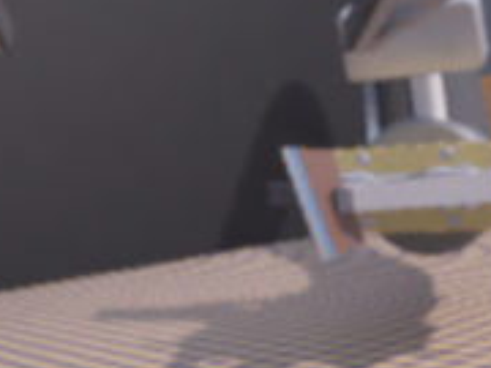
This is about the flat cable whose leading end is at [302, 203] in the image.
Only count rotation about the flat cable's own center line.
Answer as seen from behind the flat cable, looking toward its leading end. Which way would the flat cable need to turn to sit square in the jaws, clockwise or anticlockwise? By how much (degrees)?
anticlockwise, 16 degrees
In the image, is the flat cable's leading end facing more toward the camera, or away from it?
toward
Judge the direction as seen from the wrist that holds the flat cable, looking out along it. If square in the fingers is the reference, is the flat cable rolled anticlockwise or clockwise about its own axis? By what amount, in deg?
clockwise, 16 degrees
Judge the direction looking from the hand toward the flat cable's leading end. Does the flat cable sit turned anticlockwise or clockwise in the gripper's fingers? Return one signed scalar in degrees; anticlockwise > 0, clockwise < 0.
-16
